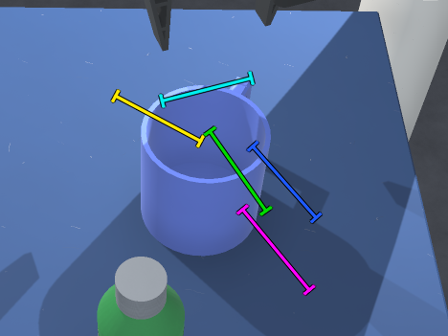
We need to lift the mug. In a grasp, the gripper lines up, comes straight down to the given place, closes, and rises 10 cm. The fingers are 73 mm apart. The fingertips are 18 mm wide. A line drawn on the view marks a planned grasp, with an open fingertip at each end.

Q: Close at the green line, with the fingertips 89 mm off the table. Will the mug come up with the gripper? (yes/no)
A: no
